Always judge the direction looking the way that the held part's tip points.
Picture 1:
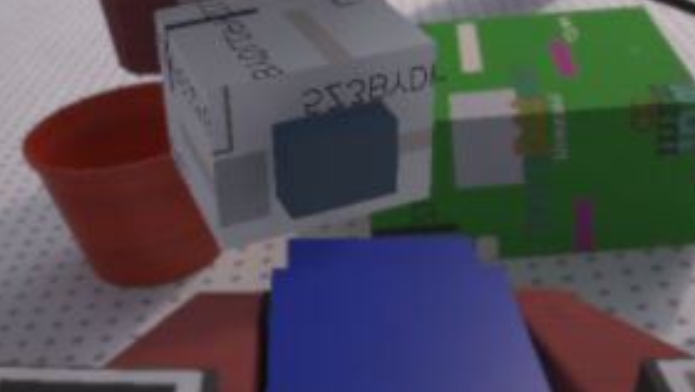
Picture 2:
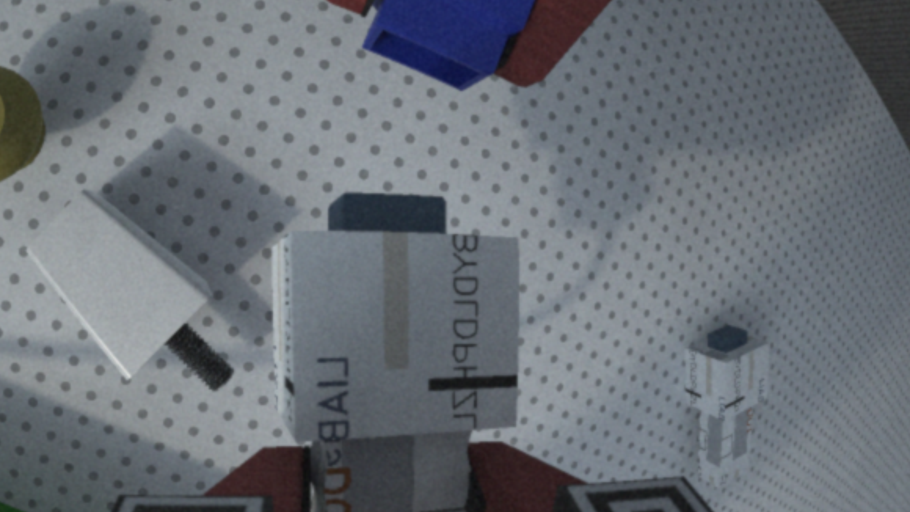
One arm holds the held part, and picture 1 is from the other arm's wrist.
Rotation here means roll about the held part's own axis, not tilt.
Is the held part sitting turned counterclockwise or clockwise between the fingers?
Clockwise
